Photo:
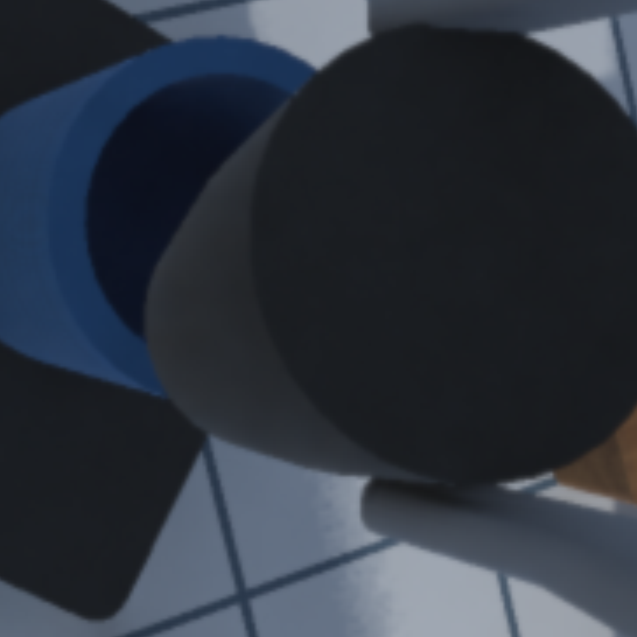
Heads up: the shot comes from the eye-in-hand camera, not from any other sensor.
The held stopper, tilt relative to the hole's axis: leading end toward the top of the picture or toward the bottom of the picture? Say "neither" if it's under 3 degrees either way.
down
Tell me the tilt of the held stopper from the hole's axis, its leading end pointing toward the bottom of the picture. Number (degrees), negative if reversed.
+9
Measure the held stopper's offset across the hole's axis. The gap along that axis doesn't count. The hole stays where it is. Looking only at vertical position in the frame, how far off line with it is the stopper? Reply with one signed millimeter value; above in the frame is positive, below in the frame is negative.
-8.9 mm
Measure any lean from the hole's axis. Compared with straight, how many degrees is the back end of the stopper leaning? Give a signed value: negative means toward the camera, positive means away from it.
-5°
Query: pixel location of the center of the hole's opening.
[227, 221]
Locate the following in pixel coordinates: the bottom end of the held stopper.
[267, 323]
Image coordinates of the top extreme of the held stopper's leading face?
[265, 200]
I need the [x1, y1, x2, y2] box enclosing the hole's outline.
[85, 74, 359, 368]
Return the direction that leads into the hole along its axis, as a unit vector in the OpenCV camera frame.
[-0.35, -0.01, 0.94]
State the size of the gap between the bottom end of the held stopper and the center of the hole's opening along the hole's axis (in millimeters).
9.5 mm
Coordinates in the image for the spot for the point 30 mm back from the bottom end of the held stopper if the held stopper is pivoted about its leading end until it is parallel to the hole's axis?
[447, 345]
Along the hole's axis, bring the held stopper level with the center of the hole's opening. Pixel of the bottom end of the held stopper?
[226, 318]
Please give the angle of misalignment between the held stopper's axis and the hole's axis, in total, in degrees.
11 degrees
